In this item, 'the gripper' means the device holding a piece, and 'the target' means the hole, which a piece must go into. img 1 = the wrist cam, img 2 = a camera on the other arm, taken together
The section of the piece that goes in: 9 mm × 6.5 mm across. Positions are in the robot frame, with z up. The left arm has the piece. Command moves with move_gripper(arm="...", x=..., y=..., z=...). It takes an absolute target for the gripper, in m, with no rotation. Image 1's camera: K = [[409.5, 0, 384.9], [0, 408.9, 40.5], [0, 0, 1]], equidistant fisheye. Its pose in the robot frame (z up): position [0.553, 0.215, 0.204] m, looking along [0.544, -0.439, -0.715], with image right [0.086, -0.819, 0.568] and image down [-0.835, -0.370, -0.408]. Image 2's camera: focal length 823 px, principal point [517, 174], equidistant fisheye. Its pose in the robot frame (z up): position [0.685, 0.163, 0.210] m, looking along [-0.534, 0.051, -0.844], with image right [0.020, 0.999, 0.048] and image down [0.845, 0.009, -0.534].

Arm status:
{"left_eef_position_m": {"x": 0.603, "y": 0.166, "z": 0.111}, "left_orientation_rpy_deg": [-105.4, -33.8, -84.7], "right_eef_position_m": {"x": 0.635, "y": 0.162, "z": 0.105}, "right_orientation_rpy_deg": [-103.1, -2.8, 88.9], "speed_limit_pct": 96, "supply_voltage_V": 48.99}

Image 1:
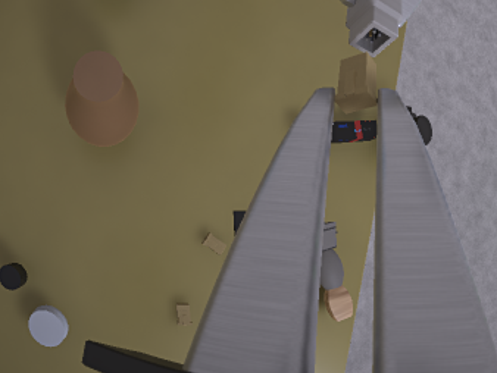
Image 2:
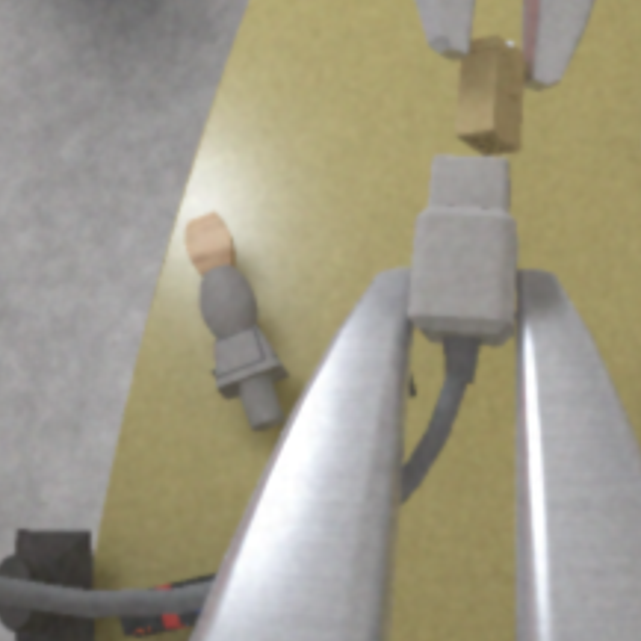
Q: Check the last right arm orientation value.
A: [-103.1, -2.8, 88.9]
